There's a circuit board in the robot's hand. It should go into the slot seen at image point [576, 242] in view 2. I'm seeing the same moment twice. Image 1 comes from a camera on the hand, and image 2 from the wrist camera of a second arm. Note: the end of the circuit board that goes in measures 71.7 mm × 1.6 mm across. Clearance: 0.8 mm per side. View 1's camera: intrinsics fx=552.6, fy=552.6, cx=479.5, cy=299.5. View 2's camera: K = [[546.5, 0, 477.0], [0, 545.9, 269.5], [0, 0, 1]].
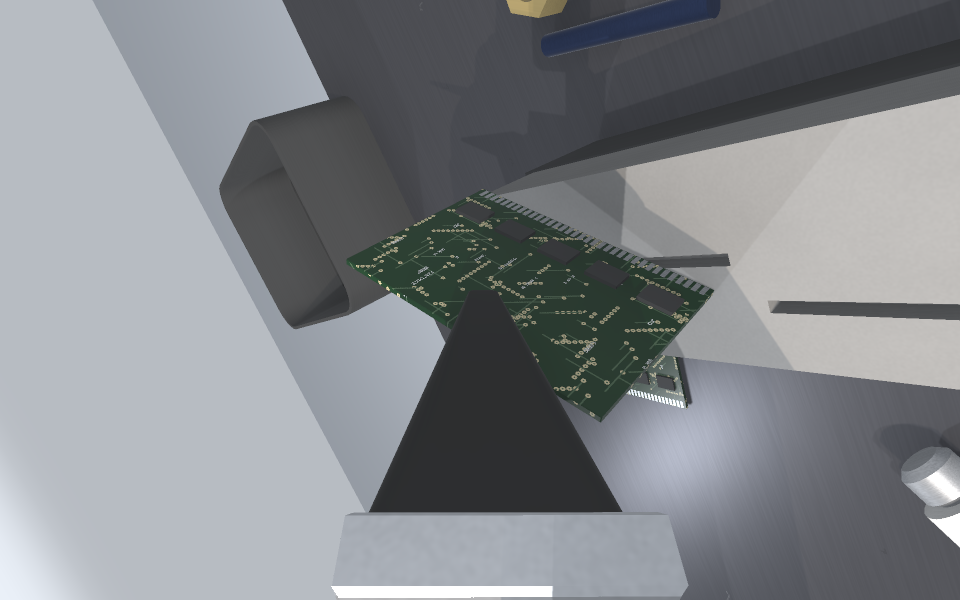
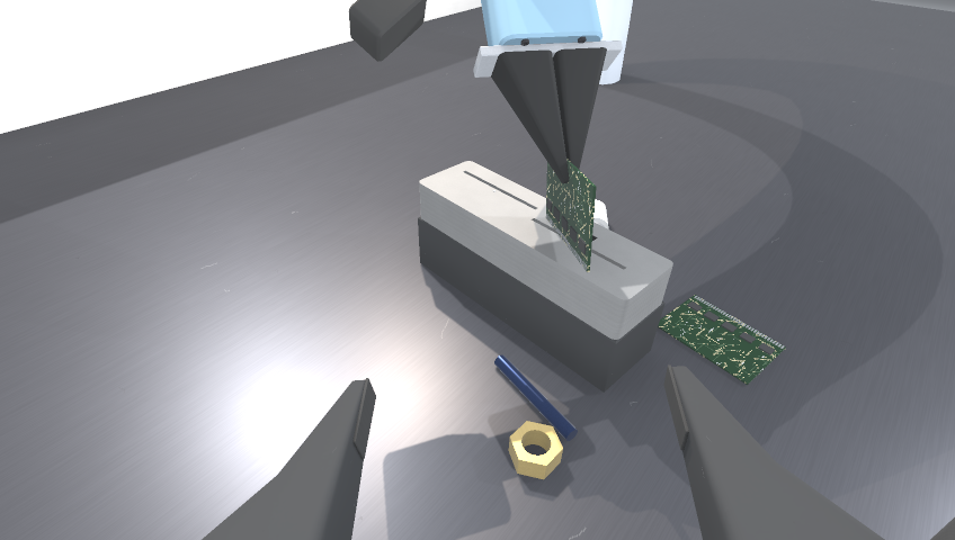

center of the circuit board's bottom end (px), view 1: [585, 235]
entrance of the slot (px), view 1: [604, 265]
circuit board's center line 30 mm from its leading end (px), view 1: [517, 284]
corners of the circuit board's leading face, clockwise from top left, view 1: [487, 190], [708, 287], [706, 292], [487, 195]
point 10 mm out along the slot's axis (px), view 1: [581, 279]
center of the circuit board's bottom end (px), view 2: [565, 242]
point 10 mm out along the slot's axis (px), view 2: [578, 228]
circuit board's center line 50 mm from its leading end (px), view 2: [569, 165]
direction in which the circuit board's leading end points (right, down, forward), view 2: [0.04, 0.85, 0.53]
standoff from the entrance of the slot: 4.2 mm
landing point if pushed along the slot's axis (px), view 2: [565, 248]
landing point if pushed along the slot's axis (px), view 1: [595, 229]
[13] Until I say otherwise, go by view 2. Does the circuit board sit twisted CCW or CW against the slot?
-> It sits twisted 31° CW.
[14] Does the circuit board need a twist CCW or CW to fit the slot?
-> It needs a 31° twist CCW.
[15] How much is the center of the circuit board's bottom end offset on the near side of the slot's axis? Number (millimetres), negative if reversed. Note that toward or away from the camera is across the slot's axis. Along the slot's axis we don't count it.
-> 8.3
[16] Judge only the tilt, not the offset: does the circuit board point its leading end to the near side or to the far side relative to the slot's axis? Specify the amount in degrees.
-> near side, 5°
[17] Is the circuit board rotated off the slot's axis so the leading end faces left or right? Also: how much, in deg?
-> right, 5°
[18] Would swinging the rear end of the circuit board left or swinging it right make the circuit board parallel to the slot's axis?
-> right
